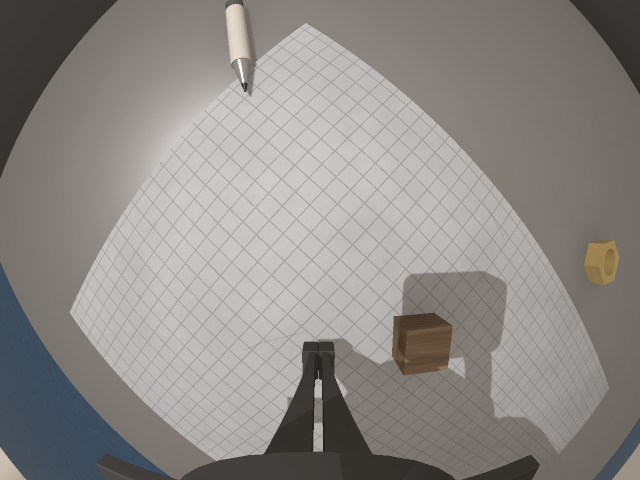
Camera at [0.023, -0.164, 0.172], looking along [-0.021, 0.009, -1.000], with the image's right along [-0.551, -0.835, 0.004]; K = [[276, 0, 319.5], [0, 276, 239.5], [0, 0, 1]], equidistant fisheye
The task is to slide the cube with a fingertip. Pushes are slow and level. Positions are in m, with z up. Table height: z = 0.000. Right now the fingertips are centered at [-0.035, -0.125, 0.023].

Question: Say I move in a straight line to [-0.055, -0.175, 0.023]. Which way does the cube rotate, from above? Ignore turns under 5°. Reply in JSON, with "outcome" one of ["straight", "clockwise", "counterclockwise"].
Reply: {"outcome": "clockwise"}

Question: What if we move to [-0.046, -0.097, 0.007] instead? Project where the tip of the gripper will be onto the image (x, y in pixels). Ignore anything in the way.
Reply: [292, 376]
